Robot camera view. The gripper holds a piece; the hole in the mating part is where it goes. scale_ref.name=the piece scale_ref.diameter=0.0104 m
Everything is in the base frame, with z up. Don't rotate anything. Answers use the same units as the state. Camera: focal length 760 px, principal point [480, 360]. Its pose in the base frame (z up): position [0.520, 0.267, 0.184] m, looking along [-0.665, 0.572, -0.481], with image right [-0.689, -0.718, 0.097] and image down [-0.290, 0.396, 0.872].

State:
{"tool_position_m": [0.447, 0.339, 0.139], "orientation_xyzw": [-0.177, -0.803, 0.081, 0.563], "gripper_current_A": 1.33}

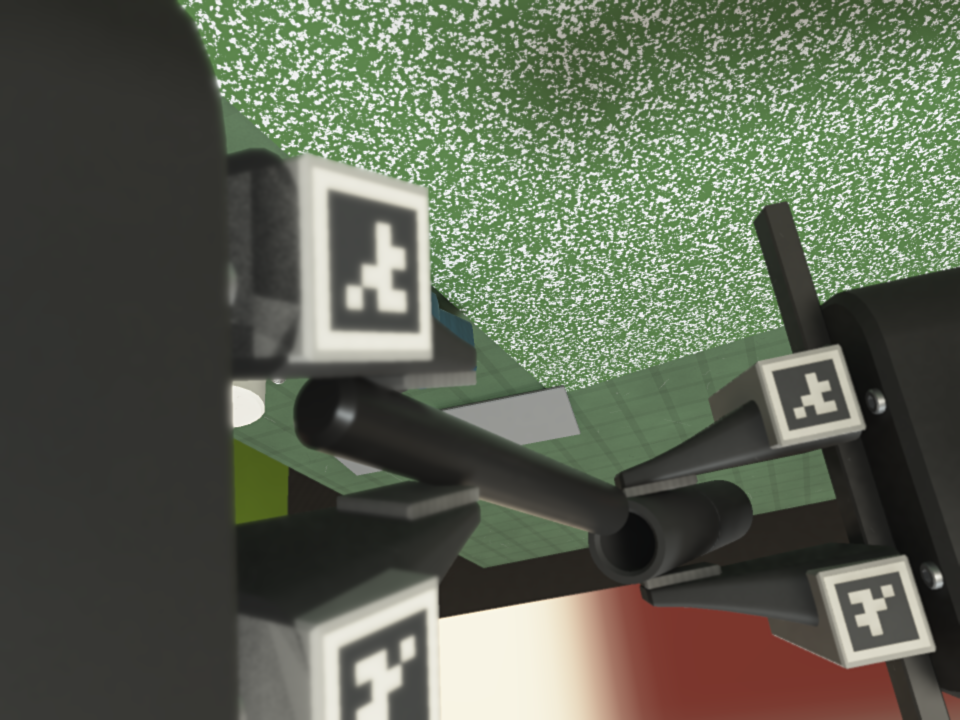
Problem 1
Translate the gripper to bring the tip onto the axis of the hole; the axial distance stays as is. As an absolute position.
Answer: [0.445, 0.338, 0.146]

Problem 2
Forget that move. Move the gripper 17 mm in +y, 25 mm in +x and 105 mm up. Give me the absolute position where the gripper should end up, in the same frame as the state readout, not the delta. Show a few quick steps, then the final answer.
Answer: Now at [0.447, 0.339, 0.139]
Move by [0.025, 0.017, 0.105]
x: 0.447 + 0.025 = 0.472
y: 0.339 + 0.017 = 0.356
z: 0.139 + 0.105 = 0.244
Answer: [0.472, 0.356, 0.244]
